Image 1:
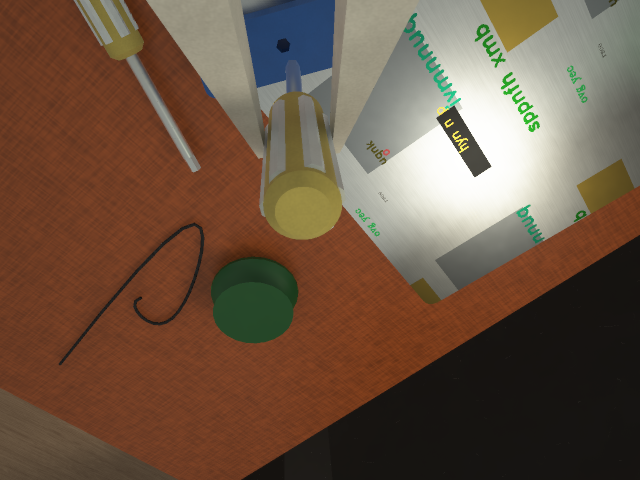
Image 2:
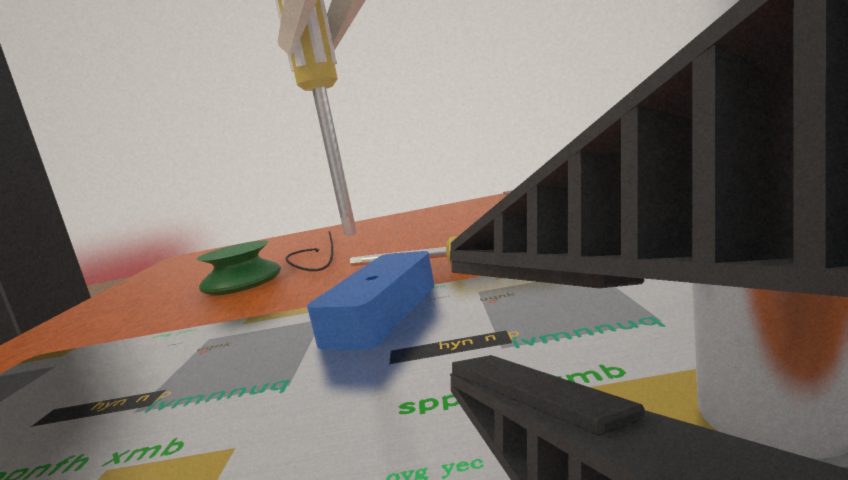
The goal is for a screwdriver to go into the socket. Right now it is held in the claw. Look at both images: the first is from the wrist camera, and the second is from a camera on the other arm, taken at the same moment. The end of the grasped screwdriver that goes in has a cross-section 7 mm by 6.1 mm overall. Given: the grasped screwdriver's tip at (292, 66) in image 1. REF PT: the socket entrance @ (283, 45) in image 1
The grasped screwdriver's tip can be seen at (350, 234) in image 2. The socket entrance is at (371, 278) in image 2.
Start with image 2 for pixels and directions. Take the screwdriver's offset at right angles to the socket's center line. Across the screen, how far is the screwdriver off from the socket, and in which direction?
6.2 mm to the left
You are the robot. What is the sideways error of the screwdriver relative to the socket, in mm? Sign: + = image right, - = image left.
-6.2 mm
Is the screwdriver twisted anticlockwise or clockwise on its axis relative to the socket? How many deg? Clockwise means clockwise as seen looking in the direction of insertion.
12 deg clockwise
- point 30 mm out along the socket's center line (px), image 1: (283, 58)
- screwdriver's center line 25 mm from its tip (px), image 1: (293, 79)
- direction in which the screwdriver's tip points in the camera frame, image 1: [-0.06, -0.54, 0.84]
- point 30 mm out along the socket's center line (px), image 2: (360, 225)
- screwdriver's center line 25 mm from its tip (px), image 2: (340, 187)
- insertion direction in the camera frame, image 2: [0.17, 0.96, 0.22]
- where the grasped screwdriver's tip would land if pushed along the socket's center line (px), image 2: (360, 280)
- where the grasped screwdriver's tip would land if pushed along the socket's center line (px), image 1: (291, 54)
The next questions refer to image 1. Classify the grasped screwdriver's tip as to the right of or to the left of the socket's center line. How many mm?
4.3 mm right
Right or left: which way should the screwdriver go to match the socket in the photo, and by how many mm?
Left, 4.3 mm
